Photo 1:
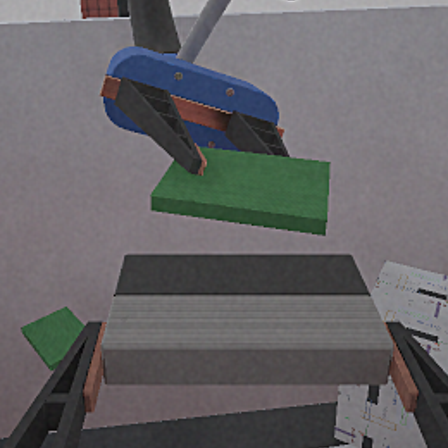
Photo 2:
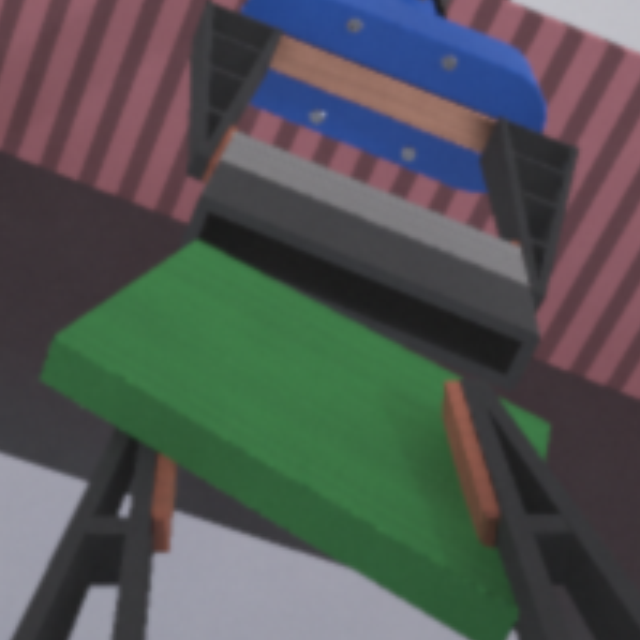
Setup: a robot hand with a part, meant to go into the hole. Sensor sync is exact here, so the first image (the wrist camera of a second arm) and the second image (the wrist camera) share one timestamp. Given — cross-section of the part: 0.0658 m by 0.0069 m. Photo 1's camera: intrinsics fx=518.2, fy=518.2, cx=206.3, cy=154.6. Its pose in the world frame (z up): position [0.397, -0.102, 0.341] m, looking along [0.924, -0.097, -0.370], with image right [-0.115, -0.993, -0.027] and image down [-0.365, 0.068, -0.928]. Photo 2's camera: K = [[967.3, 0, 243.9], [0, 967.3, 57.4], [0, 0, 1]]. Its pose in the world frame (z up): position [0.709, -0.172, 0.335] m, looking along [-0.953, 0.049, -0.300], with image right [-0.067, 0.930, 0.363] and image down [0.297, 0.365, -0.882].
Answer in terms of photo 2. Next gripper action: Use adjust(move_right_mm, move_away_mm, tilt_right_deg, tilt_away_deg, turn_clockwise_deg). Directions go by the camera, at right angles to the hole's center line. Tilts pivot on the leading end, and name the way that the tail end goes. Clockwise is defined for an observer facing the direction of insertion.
adjust(-1.1, 5.6, 12, 7, 1)
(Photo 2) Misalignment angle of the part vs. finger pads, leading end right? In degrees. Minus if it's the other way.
21
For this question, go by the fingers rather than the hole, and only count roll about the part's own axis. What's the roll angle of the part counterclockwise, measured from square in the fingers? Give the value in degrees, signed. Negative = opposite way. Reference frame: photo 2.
-21
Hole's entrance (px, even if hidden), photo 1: (238, 272)
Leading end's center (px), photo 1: (235, 215)
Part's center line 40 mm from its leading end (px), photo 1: (252, 167)
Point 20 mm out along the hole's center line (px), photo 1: (234, 240)
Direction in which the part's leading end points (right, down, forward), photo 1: [-0.23, 0.42, -0.88]
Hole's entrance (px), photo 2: (356, 292)
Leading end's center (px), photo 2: (355, 343)
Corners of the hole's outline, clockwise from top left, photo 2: (207, 210), (523, 342), (505, 375), (194, 245)
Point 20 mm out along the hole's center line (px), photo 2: (349, 345)
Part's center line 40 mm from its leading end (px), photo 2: (278, 457)
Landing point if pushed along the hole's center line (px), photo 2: (364, 268)
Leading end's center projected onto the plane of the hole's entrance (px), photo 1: (239, 257)
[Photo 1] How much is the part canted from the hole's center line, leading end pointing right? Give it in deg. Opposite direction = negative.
-14
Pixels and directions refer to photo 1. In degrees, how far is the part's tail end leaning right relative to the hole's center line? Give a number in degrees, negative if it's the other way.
14
